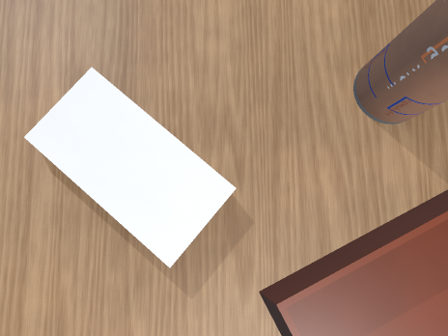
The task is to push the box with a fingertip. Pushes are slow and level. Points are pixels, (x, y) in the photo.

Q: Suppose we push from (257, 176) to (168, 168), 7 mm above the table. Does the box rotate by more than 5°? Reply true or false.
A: true
